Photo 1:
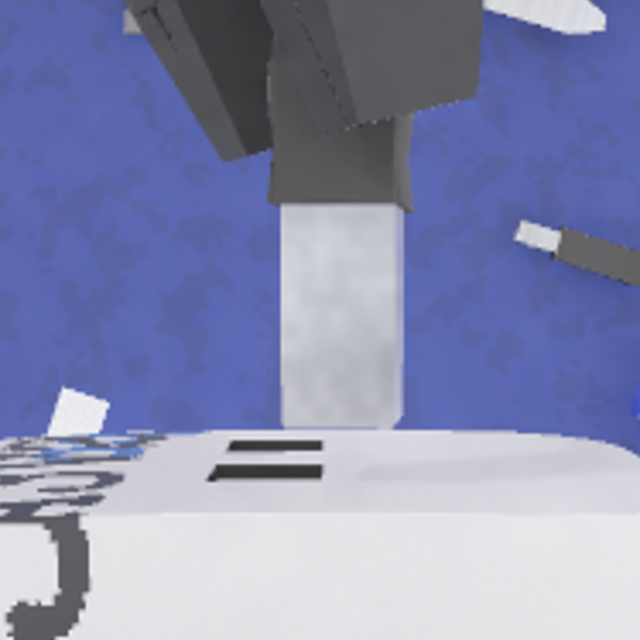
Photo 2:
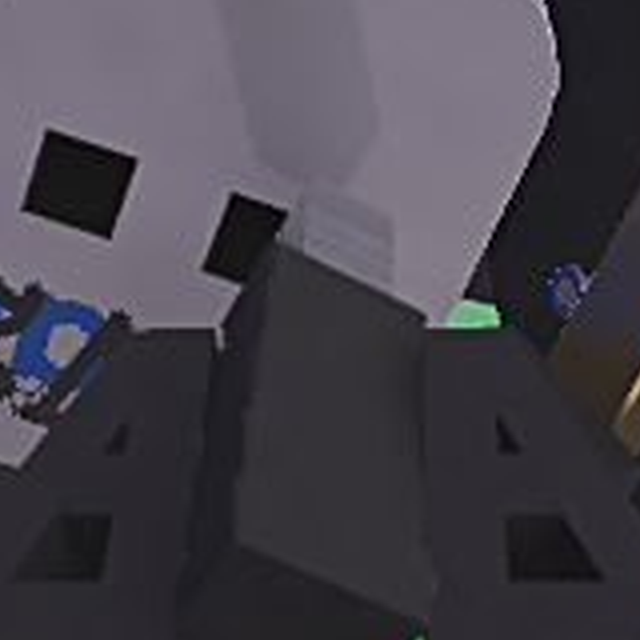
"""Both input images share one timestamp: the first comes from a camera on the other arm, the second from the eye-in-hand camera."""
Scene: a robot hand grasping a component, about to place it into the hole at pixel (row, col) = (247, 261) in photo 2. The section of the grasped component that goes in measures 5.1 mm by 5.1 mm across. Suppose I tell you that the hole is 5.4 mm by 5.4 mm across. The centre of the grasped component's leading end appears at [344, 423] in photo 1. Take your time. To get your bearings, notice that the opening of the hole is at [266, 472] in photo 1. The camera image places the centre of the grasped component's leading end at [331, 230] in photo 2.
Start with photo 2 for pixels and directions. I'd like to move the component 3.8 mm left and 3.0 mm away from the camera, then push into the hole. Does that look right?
Not yet. Turn the component 7 degrees counterclockwise, as seen from its rear end. Then make that move, and push it straight in.
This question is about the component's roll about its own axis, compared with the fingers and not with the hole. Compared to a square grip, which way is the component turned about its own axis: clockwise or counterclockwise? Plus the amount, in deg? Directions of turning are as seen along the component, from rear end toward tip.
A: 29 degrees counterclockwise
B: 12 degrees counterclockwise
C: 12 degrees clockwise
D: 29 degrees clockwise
D
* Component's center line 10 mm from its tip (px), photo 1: [344, 211]
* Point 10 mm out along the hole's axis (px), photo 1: [265, 271]
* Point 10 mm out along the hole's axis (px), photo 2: [246, 334]
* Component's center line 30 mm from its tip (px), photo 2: [303, 576]
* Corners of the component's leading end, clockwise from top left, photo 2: [312, 173], [394, 215], [349, 286], [268, 246]
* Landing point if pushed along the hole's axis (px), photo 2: [333, 209]
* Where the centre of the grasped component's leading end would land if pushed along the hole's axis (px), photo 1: [344, 480]
